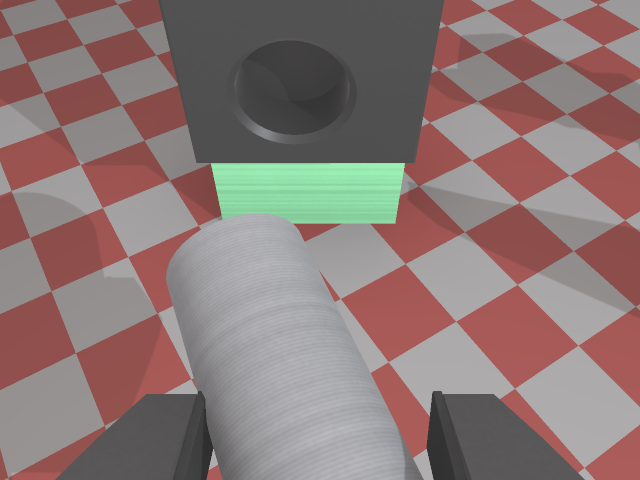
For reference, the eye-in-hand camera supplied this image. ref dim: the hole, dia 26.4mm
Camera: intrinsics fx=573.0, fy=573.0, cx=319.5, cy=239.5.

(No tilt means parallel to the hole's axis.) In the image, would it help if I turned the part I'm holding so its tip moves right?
Yes

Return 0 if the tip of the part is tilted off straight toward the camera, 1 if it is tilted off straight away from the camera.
1

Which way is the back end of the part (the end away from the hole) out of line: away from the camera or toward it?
Toward it

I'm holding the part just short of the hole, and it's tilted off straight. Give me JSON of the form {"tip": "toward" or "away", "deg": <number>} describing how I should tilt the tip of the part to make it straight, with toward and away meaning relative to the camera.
{"tip": "toward", "deg": 5}

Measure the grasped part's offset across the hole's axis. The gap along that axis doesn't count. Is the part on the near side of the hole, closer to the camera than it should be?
No

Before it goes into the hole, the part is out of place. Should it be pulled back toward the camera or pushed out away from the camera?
Pulled back

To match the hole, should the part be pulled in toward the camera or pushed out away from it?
Pulled in

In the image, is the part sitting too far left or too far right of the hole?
Left
